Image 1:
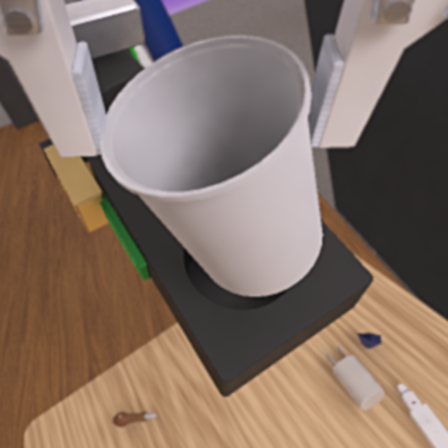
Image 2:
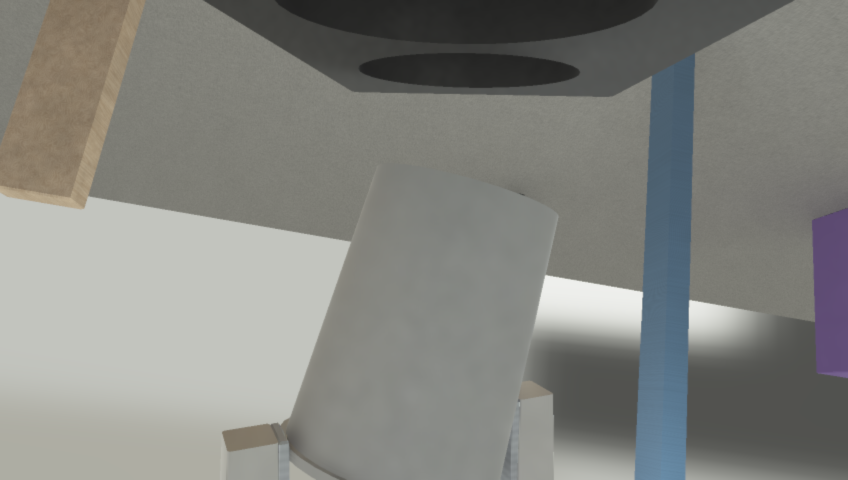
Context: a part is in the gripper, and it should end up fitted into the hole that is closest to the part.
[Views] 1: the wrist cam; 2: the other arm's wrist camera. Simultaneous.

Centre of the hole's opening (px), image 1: (240, 253)
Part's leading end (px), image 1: (258, 237)
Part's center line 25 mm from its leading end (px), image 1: (240, 197)
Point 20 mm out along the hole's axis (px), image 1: (243, 229)
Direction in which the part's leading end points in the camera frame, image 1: [0.31, 0.58, 0.75]
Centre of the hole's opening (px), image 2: (467, 73)
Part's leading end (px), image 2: (466, 193)
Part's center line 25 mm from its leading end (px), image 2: (437, 295)
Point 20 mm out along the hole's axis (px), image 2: (464, 166)
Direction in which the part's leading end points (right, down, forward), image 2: [0.28, -0.96, 0.05]
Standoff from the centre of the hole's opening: 26 mm
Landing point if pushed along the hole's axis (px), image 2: (470, 79)
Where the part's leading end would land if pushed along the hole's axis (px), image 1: (253, 268)
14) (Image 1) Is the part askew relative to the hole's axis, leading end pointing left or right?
Right
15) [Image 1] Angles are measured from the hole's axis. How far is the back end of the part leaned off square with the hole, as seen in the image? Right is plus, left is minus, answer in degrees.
-17.3°
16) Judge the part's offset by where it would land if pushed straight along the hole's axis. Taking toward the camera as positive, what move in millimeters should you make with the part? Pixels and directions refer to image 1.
-6 mm
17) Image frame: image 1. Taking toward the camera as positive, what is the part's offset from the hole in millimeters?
6 mm
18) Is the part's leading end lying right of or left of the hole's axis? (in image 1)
Right
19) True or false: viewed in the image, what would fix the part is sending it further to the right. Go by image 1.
False
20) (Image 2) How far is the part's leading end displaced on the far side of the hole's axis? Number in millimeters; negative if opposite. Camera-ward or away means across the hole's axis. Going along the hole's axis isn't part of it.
8
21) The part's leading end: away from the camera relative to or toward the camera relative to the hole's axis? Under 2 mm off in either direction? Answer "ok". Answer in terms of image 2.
Away
